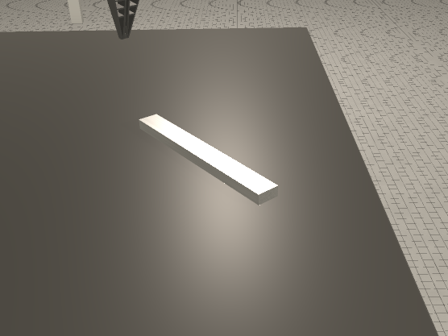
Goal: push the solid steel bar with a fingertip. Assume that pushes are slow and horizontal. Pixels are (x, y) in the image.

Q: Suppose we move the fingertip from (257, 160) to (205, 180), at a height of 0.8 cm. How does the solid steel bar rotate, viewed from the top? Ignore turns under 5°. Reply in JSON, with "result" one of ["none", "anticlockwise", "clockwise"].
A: {"result": "clockwise"}
